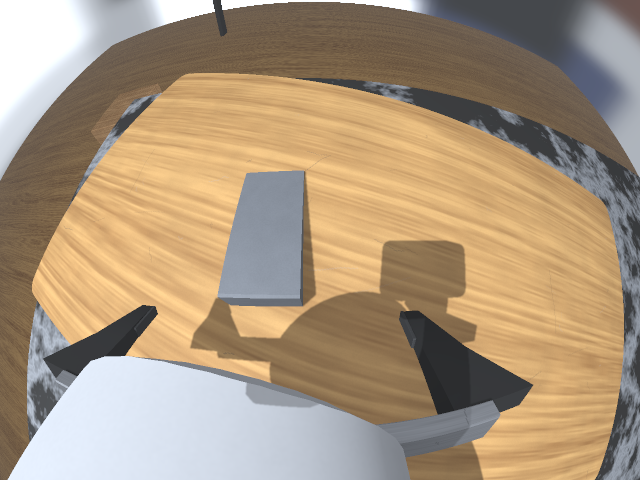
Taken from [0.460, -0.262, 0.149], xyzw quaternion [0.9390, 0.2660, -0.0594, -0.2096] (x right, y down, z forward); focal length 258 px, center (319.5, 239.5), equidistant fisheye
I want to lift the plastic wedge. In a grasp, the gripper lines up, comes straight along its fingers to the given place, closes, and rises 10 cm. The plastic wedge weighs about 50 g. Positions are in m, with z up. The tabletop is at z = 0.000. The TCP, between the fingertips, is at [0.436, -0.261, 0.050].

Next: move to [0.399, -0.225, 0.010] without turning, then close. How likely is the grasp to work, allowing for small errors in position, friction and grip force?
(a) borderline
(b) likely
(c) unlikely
b
